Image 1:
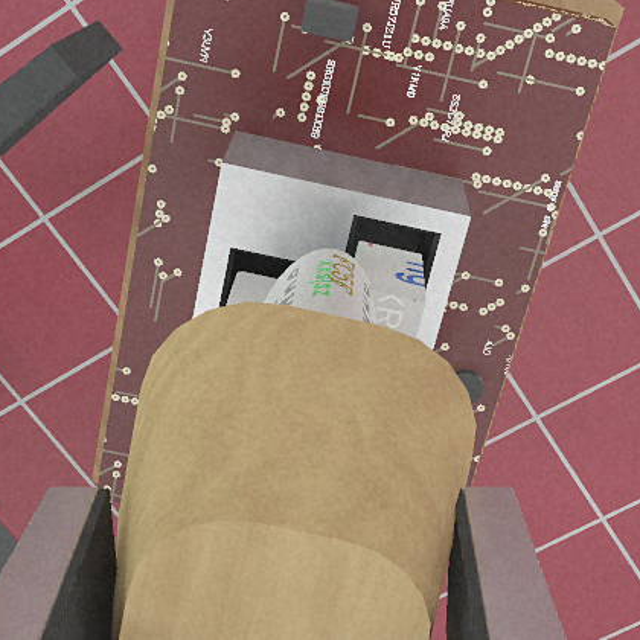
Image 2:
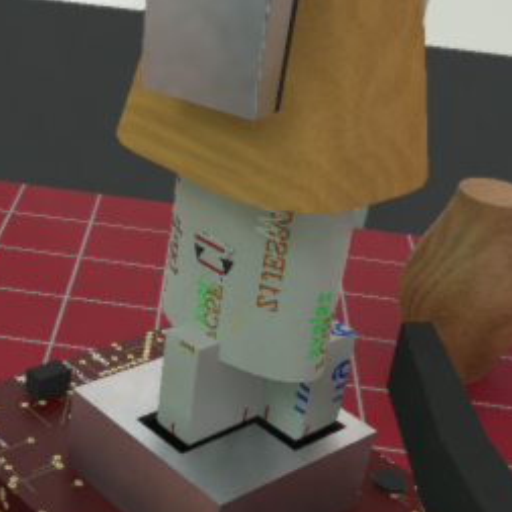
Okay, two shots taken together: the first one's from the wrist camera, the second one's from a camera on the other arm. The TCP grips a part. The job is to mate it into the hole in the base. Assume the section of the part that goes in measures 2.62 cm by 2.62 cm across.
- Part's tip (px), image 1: (317, 309)
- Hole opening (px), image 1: (320, 302)
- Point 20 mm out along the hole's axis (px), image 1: (314, 366)
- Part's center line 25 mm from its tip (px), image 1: (305, 391)
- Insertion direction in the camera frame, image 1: [0.02, -0.37, 0.93]
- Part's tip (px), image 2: (228, 411)
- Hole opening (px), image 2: (223, 409)
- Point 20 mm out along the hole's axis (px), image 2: (242, 308)
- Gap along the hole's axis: 0.4 mm
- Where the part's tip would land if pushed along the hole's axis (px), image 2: (227, 413)
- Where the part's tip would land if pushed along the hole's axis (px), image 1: (317, 308)
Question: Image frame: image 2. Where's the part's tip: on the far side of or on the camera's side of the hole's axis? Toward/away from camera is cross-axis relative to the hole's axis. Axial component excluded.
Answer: Camera's side
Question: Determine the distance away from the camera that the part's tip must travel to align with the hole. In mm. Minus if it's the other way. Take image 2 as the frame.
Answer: 1.0
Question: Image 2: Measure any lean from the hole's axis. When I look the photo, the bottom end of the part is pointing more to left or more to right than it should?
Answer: right
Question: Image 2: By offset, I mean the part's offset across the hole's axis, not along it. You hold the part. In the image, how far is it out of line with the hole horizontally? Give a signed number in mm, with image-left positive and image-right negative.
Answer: -0.8 mm
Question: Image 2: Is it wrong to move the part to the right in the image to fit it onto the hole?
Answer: Yes
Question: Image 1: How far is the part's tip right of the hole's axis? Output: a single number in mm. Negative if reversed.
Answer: -0.4
